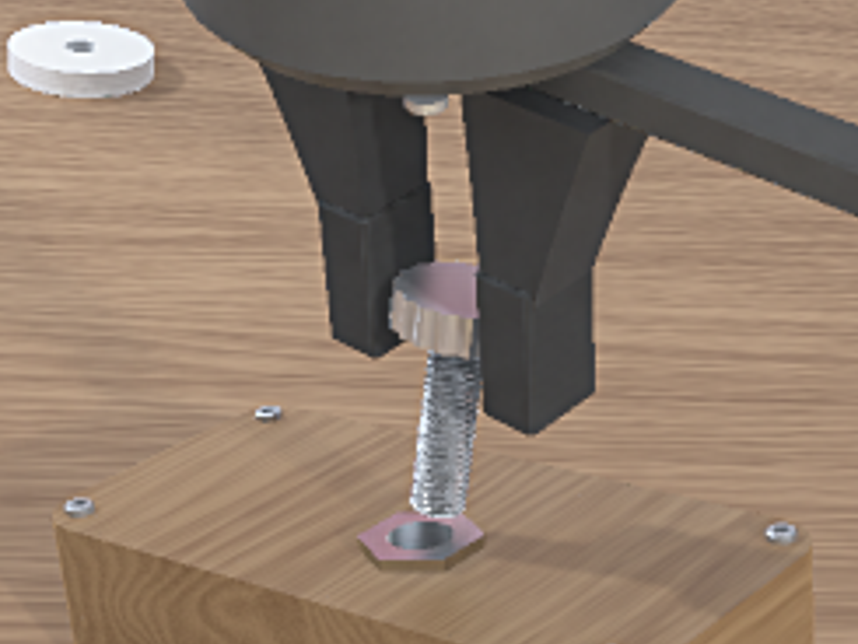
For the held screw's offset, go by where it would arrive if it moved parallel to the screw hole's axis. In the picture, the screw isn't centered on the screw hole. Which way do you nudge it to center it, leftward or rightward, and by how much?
Leftward, 2.8 mm
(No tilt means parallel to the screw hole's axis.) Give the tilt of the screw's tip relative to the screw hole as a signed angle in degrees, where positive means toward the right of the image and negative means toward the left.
-10.8°
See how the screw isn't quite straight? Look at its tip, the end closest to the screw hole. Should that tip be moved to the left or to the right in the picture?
Right
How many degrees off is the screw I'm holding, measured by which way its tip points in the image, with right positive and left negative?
-10.8°
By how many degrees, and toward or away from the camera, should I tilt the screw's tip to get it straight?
5.0 degrees, toward the camera.
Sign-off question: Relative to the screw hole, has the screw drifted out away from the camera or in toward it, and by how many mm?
Out away from the camera, 2.9 mm
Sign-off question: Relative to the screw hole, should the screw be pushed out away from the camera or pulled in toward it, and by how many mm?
In toward the camera, 2.9 mm
